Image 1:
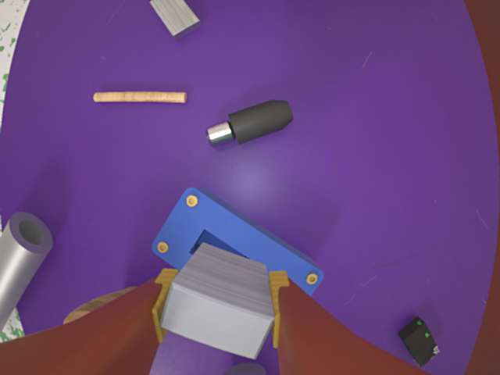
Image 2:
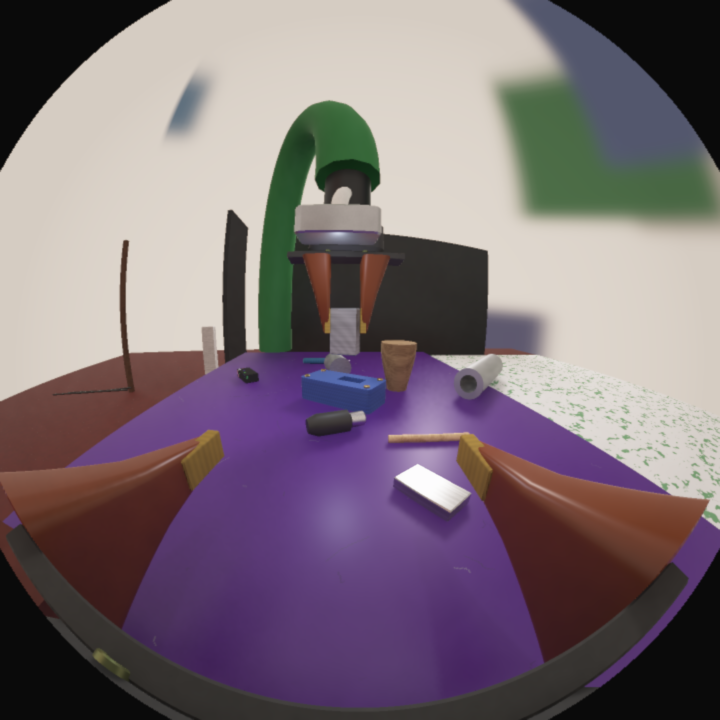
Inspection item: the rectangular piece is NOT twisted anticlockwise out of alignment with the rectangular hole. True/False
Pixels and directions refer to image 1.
False
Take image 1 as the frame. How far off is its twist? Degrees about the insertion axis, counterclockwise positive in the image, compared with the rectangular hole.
+14
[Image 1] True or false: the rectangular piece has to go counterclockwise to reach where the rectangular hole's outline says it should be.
False.
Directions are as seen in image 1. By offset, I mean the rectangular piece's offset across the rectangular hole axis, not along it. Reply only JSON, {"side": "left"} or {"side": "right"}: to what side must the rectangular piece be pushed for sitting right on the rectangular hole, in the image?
{"side": "left"}
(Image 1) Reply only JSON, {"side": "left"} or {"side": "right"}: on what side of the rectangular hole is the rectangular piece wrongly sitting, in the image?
{"side": "right"}
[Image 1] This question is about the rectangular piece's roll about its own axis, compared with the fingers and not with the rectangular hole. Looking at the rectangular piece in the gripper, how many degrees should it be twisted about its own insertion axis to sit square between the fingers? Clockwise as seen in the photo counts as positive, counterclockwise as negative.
-20°
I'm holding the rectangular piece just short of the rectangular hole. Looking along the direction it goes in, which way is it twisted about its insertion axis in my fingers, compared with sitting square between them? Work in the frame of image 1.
Clockwise
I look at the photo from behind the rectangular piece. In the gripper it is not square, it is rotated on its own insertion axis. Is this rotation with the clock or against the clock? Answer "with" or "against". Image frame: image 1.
with
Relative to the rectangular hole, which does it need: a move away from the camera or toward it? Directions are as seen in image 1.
away
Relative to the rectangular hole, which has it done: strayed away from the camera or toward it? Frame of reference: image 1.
toward
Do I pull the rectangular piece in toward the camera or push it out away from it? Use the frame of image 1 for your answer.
Push it out away from the camera, 4 mm.
